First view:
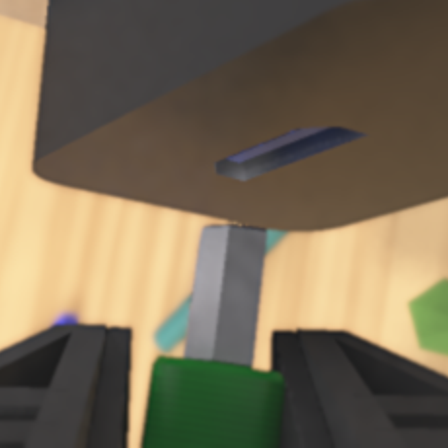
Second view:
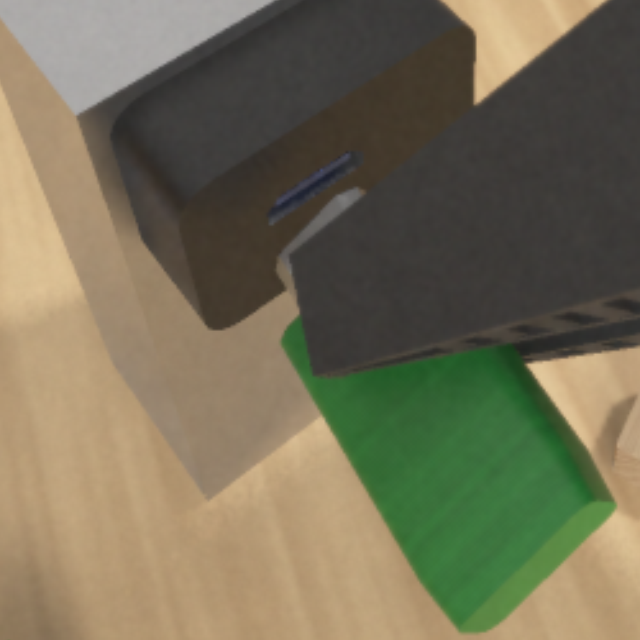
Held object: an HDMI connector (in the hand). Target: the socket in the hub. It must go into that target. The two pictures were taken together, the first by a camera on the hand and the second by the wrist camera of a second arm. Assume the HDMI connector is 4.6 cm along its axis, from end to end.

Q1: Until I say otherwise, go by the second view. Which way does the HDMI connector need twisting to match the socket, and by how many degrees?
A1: Clockwise, 34°

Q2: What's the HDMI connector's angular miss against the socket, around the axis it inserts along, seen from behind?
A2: 34 degrees counterclockwise

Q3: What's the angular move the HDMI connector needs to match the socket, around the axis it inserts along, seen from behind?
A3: 34 degrees clockwise

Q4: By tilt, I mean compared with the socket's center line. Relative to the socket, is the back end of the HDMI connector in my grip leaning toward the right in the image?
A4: No

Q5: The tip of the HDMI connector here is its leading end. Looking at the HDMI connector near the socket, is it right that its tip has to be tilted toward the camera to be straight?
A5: Yes

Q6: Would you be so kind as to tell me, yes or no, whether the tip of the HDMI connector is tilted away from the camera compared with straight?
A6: Yes

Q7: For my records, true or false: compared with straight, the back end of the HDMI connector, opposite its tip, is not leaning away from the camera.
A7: True

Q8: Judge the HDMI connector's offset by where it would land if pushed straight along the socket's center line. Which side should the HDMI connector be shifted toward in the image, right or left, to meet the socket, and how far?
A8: Right, 3 mm

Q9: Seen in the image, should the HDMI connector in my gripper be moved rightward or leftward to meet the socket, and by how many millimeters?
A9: Rightward, 3 mm

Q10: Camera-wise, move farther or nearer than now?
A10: Farther

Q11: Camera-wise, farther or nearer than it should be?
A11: Nearer

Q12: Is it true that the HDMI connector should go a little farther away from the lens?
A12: Yes
